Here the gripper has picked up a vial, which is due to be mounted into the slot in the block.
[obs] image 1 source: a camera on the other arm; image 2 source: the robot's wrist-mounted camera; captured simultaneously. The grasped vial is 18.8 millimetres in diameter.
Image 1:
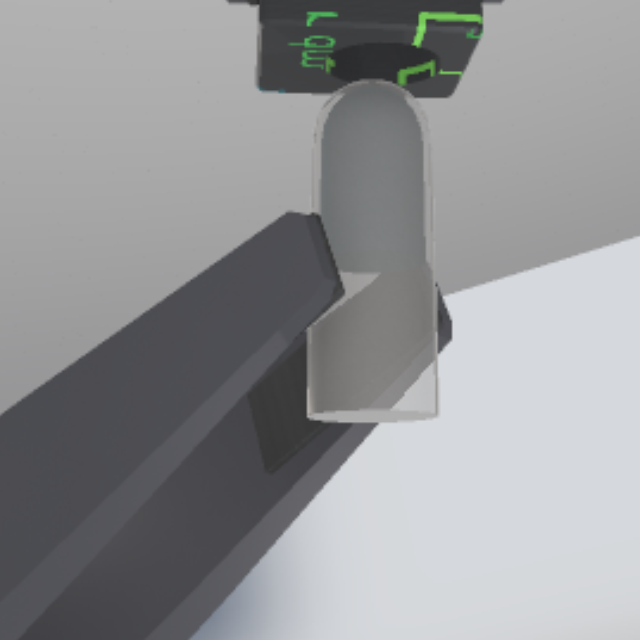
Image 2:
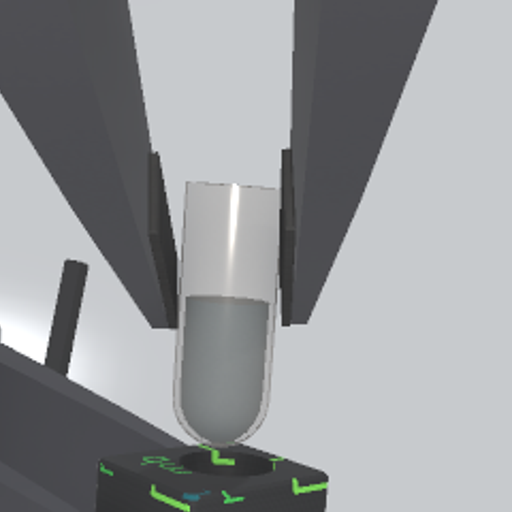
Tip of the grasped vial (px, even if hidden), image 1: [371, 84]
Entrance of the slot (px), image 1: [383, 65]
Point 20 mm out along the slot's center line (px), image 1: [383, 185]
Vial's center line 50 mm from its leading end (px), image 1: [373, 414]
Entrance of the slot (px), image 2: [226, 463]
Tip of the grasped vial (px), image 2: [217, 445]
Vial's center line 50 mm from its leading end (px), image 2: [235, 186]
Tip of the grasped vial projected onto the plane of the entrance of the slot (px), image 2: [216, 463]
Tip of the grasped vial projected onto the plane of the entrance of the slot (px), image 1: [371, 62]

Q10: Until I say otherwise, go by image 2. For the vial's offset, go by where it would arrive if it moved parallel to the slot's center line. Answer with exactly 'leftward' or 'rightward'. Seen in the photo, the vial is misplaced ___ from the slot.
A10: leftward

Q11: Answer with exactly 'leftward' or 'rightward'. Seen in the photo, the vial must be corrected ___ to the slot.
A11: rightward

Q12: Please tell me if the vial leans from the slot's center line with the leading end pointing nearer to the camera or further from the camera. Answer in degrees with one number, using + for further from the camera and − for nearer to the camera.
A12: -0.4

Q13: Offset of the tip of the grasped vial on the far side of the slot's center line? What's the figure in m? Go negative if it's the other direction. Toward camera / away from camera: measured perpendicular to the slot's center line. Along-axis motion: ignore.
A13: -0.001

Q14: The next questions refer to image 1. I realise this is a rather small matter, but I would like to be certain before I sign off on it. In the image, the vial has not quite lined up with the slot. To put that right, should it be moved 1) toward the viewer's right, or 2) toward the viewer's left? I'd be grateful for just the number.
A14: 1

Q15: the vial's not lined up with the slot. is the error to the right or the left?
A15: to the left

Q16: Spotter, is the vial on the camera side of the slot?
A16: Yes

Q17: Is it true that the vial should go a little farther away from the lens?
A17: Yes
